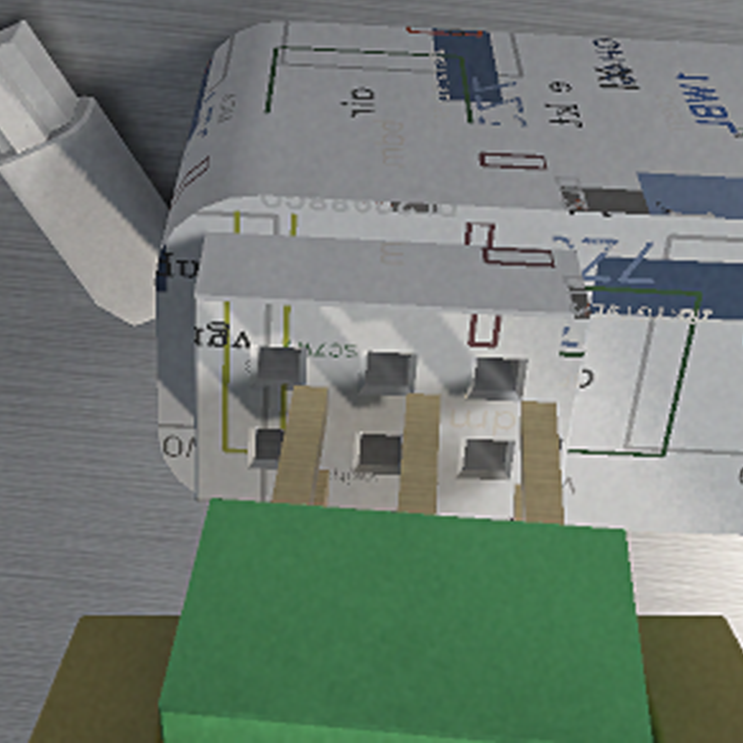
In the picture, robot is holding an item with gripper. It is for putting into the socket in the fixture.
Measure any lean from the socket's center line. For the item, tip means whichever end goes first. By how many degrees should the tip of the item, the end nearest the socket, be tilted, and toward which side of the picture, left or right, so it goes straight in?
4.9° to the left
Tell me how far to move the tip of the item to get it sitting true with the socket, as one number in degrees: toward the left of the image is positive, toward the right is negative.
4.9°
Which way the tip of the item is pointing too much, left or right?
It points too much to the right.
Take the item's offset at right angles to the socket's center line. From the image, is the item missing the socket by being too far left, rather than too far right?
No
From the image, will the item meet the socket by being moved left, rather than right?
Yes
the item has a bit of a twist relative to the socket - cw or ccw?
ccw
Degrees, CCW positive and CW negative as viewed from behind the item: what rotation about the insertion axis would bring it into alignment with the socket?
-3.1°
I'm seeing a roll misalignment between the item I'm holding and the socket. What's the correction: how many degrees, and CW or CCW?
3.1° CW
